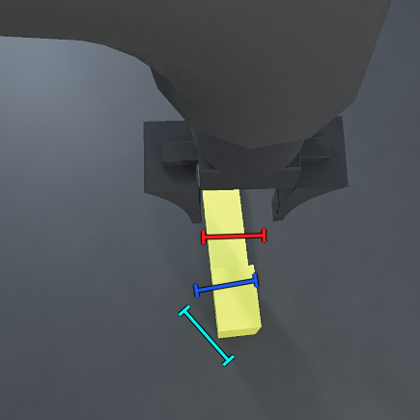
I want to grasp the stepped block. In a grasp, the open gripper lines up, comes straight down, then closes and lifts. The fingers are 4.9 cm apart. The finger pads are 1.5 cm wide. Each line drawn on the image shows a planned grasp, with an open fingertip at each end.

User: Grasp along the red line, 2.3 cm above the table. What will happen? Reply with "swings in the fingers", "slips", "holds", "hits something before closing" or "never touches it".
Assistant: never touches it
